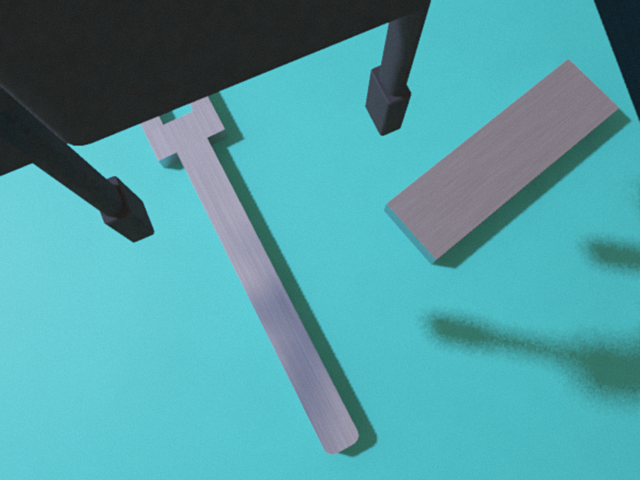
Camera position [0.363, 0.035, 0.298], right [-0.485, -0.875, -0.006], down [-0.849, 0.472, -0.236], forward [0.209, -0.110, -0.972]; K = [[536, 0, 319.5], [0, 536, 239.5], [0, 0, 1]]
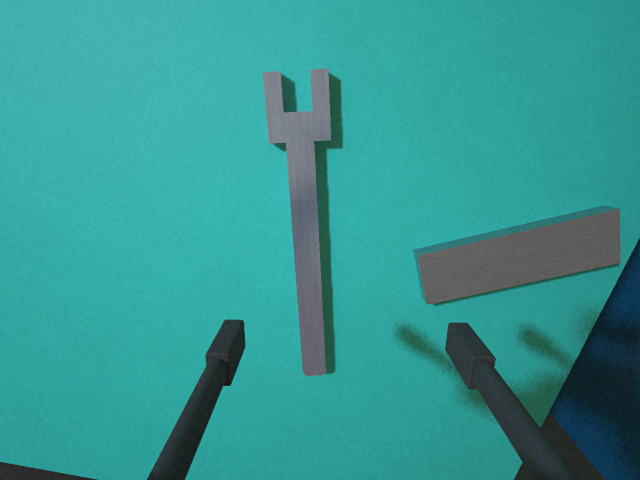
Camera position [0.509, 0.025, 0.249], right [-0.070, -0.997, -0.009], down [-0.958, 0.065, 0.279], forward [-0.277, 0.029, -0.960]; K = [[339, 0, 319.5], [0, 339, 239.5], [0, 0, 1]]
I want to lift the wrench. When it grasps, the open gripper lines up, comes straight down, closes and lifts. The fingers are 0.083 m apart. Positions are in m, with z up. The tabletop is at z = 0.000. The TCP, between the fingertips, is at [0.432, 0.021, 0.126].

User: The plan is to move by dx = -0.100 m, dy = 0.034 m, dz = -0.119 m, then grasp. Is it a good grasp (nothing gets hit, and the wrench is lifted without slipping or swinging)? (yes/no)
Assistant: no
